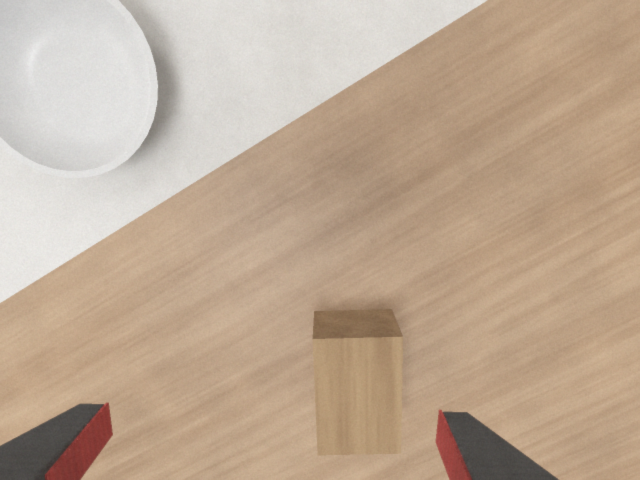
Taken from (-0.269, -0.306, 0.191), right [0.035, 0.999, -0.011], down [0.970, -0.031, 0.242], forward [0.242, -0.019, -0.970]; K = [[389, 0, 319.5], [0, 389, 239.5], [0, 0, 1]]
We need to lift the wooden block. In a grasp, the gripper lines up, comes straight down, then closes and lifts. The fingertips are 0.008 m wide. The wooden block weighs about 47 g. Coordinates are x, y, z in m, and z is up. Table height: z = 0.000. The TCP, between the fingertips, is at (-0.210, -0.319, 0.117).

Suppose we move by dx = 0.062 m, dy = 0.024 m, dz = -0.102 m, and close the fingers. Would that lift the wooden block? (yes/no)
yes
